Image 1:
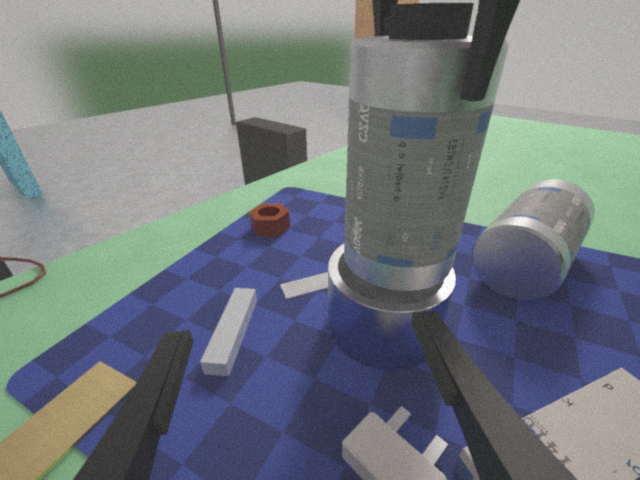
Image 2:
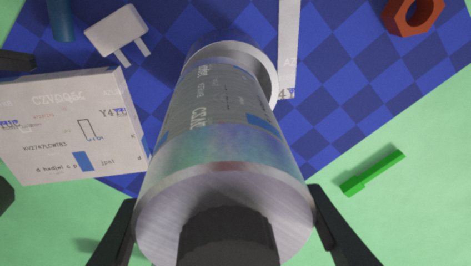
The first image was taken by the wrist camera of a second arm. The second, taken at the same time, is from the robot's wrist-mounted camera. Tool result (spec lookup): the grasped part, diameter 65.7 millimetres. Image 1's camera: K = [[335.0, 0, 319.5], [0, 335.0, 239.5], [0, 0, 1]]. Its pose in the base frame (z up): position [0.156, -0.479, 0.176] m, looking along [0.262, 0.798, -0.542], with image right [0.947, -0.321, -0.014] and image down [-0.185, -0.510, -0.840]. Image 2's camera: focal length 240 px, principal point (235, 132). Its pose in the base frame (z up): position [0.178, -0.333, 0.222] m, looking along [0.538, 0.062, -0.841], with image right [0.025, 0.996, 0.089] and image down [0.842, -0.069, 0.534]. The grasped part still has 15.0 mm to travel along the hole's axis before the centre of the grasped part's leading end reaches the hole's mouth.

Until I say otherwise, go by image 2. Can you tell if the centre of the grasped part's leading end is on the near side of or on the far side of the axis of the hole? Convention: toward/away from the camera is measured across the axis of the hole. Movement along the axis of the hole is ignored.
Near side
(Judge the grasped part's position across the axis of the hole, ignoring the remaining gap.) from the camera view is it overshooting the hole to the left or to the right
to the left
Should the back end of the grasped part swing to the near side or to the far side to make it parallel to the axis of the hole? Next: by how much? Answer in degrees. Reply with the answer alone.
0°
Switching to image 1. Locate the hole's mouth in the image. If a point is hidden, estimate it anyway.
(390, 267)
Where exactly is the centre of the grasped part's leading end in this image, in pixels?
(396, 257)
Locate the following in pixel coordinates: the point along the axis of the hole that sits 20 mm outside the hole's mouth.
(393, 242)
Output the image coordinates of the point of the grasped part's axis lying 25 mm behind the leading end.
(401, 223)
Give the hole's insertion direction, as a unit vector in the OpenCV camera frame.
[0.01, 0.84, 0.54]
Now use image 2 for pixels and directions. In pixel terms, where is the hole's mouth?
(229, 93)
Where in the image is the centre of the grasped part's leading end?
(218, 99)
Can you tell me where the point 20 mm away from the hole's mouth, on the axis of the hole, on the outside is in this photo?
(231, 103)
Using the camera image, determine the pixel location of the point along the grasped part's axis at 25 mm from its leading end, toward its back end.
(219, 114)
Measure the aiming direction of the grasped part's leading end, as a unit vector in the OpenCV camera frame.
[-0.08, -0.53, 0.84]
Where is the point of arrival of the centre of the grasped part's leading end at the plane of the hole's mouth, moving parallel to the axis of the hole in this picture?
(217, 91)
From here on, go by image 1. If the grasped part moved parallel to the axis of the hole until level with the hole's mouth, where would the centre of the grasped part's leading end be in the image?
(393, 276)
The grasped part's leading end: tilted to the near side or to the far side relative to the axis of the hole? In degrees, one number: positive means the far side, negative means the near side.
0
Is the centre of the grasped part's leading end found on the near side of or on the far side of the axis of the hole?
Near side
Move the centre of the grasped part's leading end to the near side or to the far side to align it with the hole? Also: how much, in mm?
9 mm to the far side
